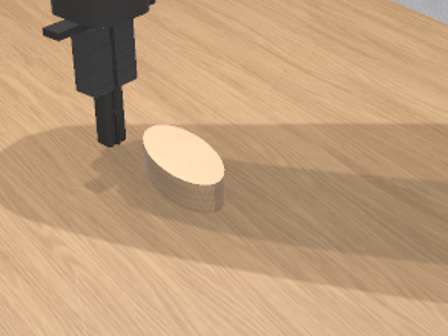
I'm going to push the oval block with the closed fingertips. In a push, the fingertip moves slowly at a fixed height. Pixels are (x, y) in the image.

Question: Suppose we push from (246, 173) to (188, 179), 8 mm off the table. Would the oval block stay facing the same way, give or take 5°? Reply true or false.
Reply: false

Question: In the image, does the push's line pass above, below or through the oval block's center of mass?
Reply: Below it

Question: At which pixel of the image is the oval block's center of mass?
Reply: (183, 167)

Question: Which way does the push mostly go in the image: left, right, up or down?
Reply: left
